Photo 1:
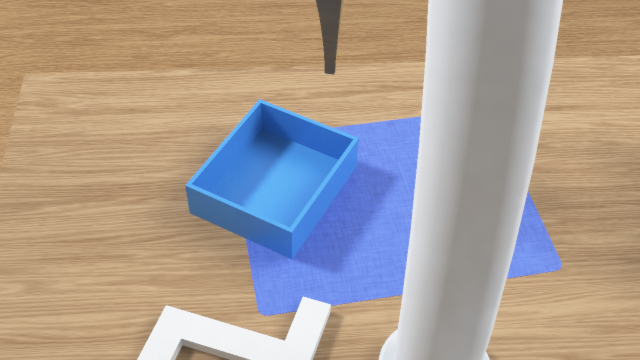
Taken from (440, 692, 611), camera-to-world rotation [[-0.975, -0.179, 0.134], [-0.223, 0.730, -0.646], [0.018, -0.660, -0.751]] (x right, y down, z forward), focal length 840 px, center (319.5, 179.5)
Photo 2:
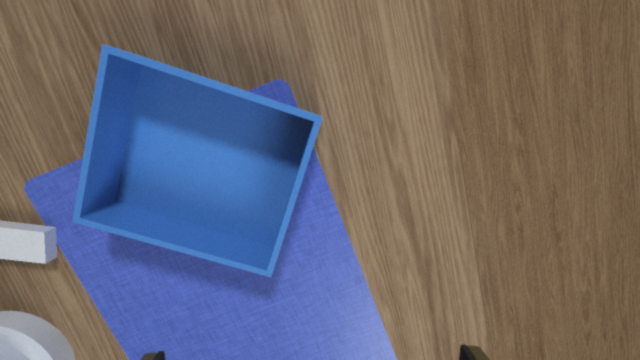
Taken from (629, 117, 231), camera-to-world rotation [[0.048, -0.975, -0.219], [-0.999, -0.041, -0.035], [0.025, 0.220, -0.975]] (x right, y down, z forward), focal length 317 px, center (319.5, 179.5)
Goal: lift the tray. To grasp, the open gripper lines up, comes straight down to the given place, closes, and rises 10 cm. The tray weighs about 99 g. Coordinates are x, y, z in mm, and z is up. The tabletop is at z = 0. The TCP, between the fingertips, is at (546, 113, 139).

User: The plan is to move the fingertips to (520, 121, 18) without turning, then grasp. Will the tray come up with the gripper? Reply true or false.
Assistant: false

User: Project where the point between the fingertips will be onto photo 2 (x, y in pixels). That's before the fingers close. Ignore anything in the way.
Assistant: (300, 260)

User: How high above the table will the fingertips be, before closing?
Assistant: 18 mm

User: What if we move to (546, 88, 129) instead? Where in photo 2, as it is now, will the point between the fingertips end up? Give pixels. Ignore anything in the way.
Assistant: (380, 338)

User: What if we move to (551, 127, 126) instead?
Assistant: (277, 318)
